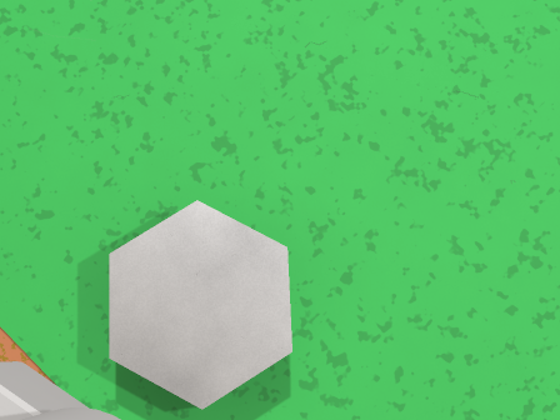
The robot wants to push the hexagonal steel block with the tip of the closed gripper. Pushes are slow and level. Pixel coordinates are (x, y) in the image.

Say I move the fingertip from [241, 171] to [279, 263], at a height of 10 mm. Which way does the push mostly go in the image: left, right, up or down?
down

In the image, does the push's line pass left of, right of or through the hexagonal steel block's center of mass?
Right of it

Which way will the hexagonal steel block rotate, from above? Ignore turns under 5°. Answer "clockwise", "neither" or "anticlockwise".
clockwise
